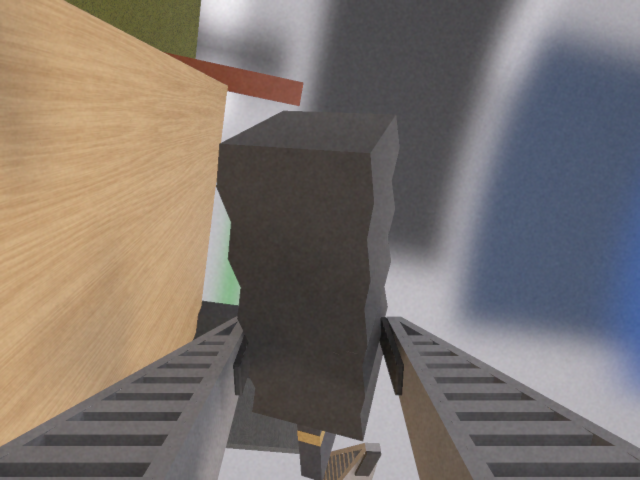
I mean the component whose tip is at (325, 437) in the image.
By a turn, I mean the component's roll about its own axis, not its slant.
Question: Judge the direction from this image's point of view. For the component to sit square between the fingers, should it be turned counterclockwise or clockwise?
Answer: Counterclockwise
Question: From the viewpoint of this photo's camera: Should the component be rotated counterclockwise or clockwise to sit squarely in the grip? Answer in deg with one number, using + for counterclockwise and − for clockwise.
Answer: 17.4
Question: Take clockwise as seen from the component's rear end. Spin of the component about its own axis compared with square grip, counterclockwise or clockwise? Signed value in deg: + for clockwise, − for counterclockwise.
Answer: 17.4
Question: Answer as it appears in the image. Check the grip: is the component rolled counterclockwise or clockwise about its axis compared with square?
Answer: Clockwise
